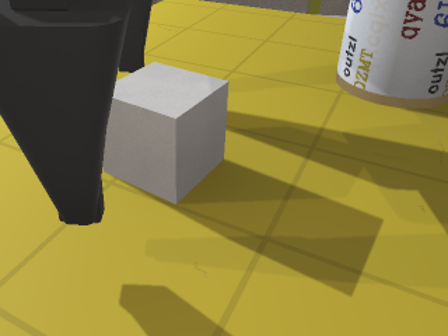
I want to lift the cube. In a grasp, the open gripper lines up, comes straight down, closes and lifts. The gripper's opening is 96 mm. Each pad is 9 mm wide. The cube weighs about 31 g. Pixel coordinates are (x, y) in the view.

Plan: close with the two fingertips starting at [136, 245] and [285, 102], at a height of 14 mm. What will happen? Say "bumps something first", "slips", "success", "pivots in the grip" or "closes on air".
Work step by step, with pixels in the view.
Way in: clear.
Between the pads: nothing. They close 6 mm to the side of it.
Answer: closes on air
